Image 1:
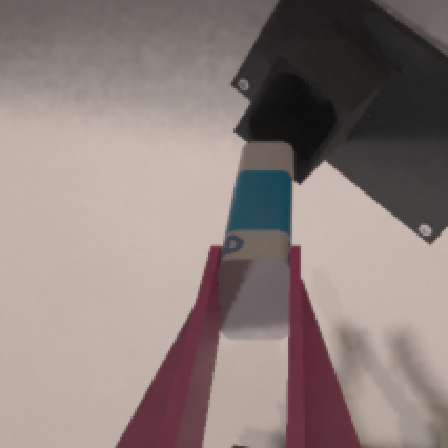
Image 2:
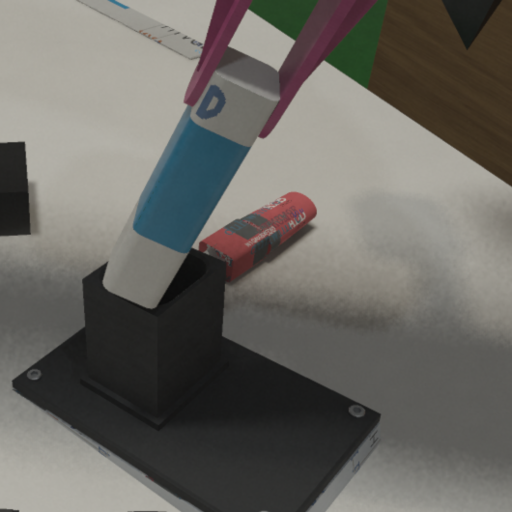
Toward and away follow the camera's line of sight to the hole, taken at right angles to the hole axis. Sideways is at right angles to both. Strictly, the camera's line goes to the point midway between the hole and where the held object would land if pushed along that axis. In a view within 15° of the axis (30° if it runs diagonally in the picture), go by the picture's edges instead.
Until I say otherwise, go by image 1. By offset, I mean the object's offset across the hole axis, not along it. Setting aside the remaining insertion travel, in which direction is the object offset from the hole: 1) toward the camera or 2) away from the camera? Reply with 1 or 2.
2
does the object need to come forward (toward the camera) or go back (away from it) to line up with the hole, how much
forward, 13.7 mm
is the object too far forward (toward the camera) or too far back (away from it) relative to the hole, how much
too far back, 13.7 mm
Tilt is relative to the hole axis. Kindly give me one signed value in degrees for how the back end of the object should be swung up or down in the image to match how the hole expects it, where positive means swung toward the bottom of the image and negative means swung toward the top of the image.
-16°
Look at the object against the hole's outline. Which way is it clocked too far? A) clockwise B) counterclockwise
B
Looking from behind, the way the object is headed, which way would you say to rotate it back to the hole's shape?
Clockwise.
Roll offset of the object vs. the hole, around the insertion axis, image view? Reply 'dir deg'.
ccw 32
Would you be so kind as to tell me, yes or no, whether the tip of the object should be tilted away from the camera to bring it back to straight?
No
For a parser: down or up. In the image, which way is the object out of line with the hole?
down
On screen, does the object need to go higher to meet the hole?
Yes
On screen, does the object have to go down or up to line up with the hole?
Up
